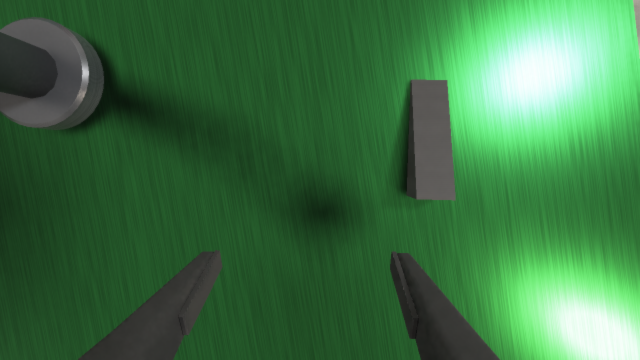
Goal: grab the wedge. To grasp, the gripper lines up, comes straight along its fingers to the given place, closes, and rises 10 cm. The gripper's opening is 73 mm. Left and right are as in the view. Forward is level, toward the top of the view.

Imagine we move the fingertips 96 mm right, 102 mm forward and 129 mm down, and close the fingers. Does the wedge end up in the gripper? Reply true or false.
false

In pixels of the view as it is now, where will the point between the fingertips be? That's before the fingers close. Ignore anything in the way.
(433, 90)

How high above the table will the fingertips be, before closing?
8 mm
